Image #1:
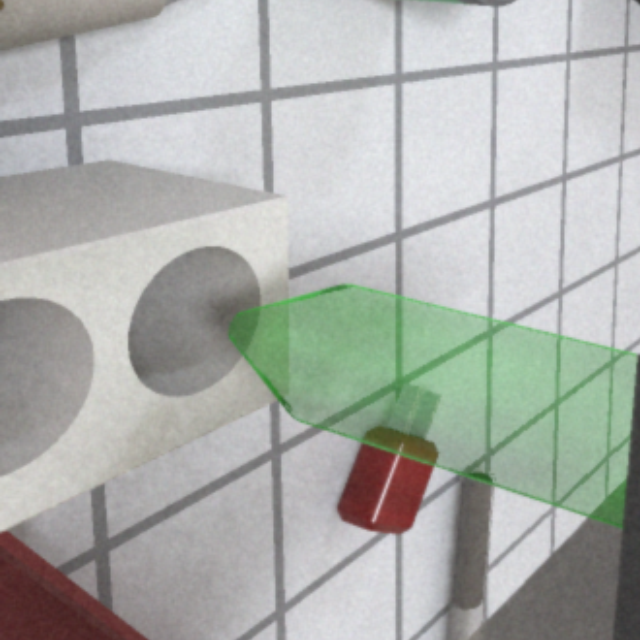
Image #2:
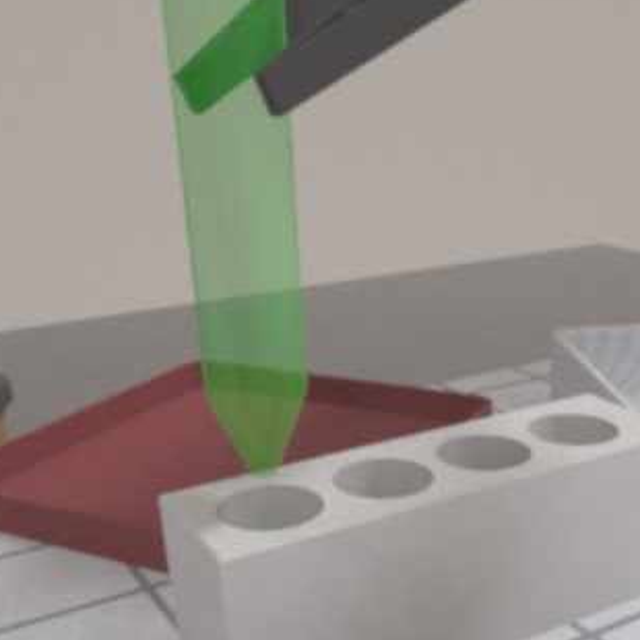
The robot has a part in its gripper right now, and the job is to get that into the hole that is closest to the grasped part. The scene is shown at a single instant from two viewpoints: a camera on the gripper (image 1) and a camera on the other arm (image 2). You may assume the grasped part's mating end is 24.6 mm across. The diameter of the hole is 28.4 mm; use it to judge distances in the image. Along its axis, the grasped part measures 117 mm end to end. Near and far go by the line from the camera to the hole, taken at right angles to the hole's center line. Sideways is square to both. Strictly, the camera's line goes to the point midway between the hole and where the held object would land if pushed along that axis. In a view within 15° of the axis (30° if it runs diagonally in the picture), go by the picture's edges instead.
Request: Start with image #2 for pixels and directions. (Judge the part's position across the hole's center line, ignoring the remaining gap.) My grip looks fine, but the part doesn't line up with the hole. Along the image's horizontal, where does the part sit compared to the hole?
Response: To the left of it.

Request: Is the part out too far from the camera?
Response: No

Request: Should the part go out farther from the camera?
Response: Yes
